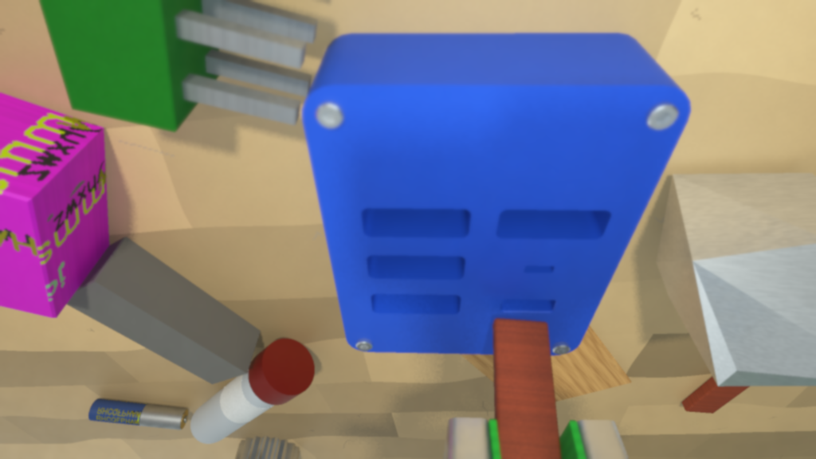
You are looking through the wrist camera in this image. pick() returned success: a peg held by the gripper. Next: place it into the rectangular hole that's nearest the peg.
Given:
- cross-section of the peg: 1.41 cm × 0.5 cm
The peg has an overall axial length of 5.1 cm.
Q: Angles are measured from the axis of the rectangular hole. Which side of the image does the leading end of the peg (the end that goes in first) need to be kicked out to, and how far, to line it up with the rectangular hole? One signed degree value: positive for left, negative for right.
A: 7°
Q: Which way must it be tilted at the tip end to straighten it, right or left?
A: left
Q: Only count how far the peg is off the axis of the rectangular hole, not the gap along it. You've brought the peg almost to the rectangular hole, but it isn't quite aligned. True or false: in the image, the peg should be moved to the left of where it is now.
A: False
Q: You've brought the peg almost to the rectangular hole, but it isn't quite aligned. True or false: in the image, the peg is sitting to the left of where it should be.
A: True
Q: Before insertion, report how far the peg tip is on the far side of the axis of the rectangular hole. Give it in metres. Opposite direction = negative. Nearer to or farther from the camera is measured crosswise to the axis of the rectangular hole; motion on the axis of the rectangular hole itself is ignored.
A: 0.002
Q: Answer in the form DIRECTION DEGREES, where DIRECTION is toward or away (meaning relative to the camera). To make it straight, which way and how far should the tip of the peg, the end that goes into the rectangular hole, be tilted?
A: away 8
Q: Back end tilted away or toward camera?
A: away
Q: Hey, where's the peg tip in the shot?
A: [519, 323]
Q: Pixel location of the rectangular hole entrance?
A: [528, 306]
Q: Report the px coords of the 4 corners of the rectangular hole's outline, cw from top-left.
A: [503, 299], [556, 300], [552, 312], [500, 311]
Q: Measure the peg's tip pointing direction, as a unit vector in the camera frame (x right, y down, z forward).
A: [0.09, -0.80, 0.59]
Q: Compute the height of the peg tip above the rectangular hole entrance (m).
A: 0.004
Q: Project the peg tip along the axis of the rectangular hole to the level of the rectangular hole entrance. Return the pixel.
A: [517, 311]
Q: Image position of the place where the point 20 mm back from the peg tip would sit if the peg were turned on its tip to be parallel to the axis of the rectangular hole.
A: [532, 394]
